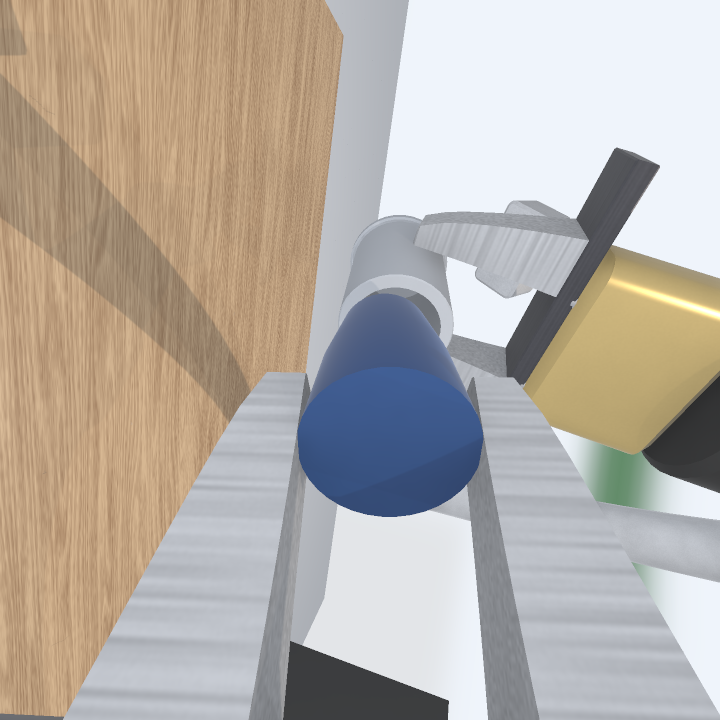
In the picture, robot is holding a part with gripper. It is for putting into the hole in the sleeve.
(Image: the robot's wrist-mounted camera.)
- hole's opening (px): (395, 328)
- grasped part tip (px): (384, 335)
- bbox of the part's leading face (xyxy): [341, 293, 427, 373]
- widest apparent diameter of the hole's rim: 90 px
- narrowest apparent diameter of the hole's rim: 76 px
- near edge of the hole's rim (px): (398, 287)
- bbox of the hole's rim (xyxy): [350, 287, 440, 364]
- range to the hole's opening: 12.3 cm
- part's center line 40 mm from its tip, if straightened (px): (373, 461)
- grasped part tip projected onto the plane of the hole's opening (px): (387, 300)

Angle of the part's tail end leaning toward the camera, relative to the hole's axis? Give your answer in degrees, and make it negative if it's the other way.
+10

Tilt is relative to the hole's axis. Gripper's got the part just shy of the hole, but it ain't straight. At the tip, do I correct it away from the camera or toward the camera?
Toward

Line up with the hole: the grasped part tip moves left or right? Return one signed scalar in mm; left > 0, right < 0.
-3

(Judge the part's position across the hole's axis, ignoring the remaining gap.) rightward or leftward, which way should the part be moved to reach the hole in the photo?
rightward

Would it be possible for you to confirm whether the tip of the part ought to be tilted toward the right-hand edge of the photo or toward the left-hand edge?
It ought to be tilted toward the right-hand edge.

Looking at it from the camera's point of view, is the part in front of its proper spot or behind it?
front
